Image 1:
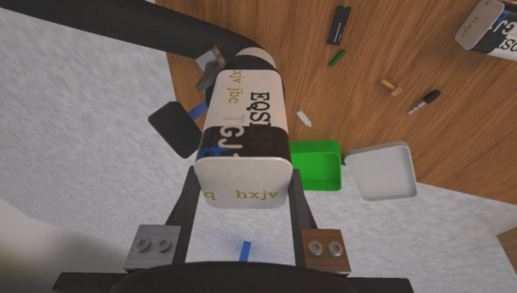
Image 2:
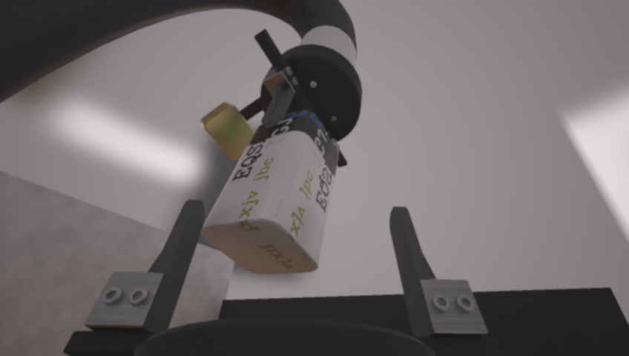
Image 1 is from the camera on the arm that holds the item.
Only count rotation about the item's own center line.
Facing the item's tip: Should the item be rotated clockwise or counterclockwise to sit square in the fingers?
Counterclockwise
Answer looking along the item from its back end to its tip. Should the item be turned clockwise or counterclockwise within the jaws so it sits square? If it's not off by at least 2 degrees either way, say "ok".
Clockwise
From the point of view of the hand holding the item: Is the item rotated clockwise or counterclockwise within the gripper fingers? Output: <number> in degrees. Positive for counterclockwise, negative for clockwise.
3
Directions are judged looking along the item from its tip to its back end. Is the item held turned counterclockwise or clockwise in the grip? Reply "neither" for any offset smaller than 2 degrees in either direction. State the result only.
Clockwise
